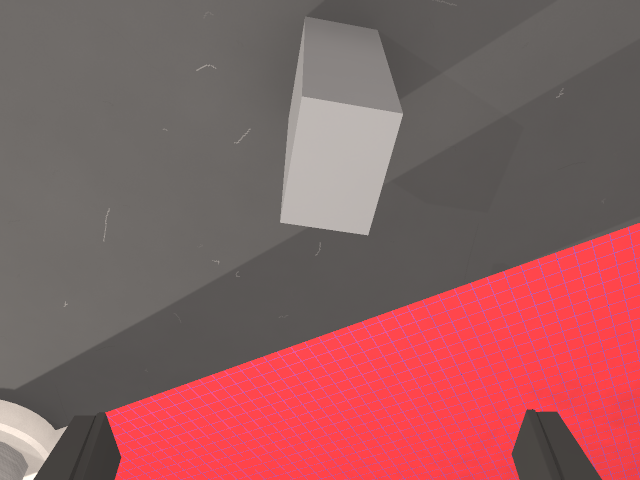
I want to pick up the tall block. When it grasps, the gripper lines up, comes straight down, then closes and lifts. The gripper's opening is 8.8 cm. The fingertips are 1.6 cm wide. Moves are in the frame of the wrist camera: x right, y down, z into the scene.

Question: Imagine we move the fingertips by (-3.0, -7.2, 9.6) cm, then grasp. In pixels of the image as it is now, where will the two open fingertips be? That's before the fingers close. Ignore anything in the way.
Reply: (126, 162) and (355, 161)

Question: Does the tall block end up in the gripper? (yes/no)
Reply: no
